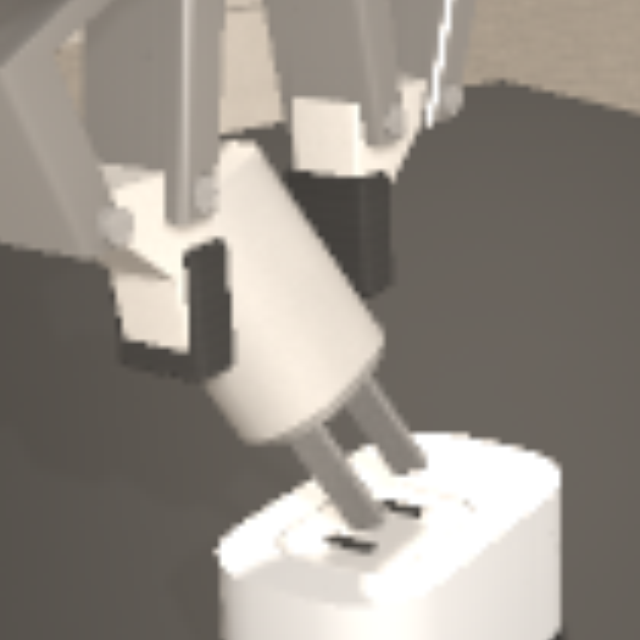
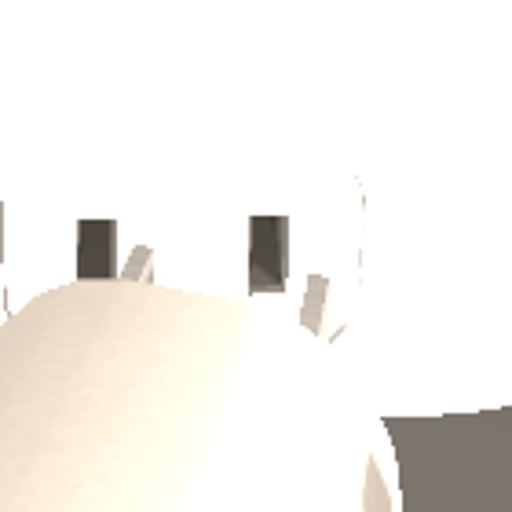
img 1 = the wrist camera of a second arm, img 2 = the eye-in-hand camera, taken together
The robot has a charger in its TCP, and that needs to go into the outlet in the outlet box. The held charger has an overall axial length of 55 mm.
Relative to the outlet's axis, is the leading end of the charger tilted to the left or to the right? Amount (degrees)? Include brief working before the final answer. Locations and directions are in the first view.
Leading end at (393, 498)
30 mm back along its center line: (275, 330)
If it were straight, that would be at (385, 299)
The difference has a component of 111.7 px to the left
At about 7.31 px/mm, that's 111.7 / 7.31 = 15.3 mm
Its tail end leans asin(15.3 / 30) = 31° that way, so its leading end points to the right
Answer: right, 31 degrees
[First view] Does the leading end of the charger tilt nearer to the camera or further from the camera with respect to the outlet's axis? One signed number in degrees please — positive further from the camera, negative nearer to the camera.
-3
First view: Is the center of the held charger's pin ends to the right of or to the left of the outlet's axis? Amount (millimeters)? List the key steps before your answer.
Leading end at (393, 498), outlet at (376, 525)
Gap along the axis ≈ 3.1 mm
Pushed straight in, it lands at (393, 518)
Its miss has a component of 17.8 px to the right
Scale that way ≈ 7.02 px/mm
Offset = 17.8 / 7.02 = 2.5 mm
Answer: right, 2.5 mm
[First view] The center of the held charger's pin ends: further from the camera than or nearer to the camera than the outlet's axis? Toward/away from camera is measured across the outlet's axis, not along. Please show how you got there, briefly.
The first view: leading end at (393, 498), outlet at (376, 525)
The second view: leading end at (229, 304), outlet at (182, 257)
Let g be the gap along the axis, d the offset away from the first view's camera, and s the offset to the right in the first view
s ≈ 2.5 mm
In the first view it looks 3.7 mm out along the axis: 0.89 g + 0.45 d = 3.7
In the second view it looks 3.1 mm across the axis (right is positive): 0.86 d + 0.51 s = 3.1
Solving: g = 3.1 mm, d = 2.1 mm
Answer: further
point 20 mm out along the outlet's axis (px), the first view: (370, 395)
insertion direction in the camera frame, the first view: [0.02, 0.94, 0.34]
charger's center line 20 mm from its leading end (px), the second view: (176, 466)
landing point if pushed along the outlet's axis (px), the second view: (225, 265)
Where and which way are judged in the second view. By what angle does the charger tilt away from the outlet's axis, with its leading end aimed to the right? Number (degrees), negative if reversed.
13
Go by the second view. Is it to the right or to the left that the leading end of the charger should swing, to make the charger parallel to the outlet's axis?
left
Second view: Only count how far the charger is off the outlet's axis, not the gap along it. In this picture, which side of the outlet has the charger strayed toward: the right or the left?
It has strayed toward the right.
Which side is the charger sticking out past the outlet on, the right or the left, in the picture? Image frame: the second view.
right
